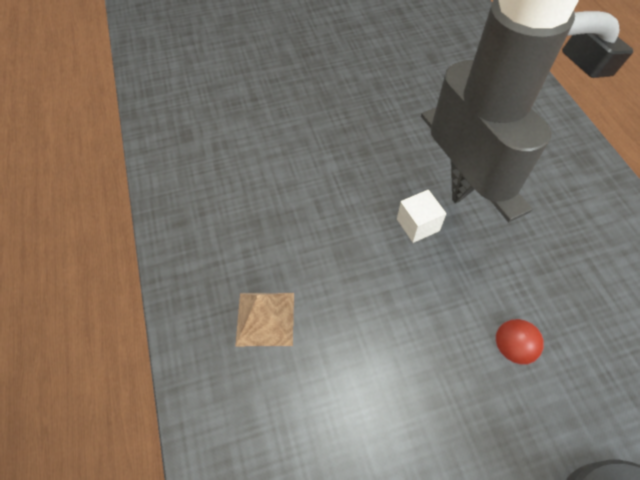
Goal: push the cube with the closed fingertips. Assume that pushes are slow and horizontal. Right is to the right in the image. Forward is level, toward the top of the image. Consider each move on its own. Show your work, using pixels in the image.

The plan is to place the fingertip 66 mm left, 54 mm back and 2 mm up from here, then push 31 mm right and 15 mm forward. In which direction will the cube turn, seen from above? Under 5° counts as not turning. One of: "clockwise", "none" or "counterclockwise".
Center of mass: [420, 216]
Path: [393, 247] to [424, 233]
Looking along the push, its line passes 14 mm right of the center of mass.
Pushing on the right turns it counterclockwise.
Answer: counterclockwise

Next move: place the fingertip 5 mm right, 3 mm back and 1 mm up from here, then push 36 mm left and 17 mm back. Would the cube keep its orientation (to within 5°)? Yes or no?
Center of mass: [420, 216]
Path: [461, 202] to [427, 217]
The line of the push goes through the center of mass.
That leaves almost no lever to turn it.
Answer: Yes

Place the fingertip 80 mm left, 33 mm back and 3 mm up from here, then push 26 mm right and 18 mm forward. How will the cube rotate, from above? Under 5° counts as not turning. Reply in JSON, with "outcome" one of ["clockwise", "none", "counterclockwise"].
Center of mass: [420, 216]
Path: [377, 228] to [402, 212]
Looking along the push, its line passes 17 mm left of the center of mass.
Pushing on the left turns it clockwise.
Answer: {"outcome": "clockwise"}

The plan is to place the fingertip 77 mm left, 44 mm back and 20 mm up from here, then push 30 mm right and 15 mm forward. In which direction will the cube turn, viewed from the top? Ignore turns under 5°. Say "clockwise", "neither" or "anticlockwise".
Center of mass: [420, 216]
Path: [383, 228] to [414, 214]
The line of the push goes through the center of mass.
That leaves almost no lever to turn it.
Answer: neither

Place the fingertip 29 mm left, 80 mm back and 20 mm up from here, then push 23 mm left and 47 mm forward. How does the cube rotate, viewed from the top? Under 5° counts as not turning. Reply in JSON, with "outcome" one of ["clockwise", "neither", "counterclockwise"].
Center of mass: [420, 216]
Path: [441, 262] to [409, 217]
Looking along the push, its line passes 14 mm left of the center of mass.
Pushing on the left turns it clockwise.
Answer: {"outcome": "clockwise"}
